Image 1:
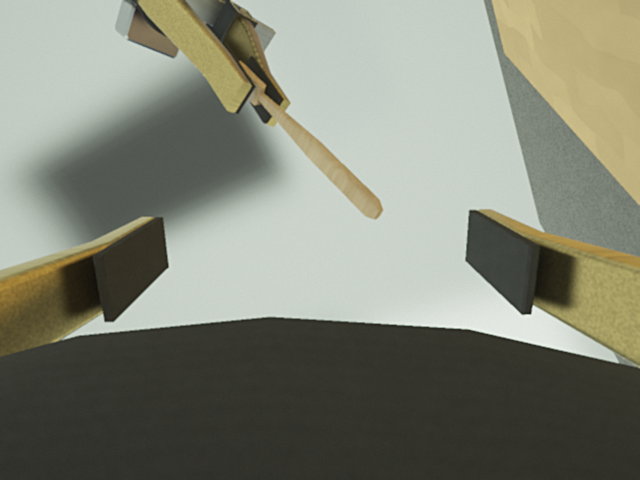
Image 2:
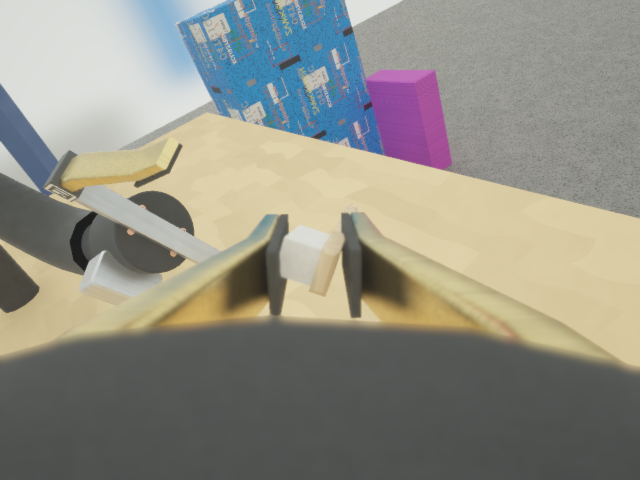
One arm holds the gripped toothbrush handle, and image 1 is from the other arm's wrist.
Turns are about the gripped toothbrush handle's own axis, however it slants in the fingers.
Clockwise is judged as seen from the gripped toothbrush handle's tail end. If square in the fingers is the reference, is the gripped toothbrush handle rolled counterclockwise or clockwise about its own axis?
clockwise
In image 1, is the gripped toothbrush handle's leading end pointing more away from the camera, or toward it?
toward
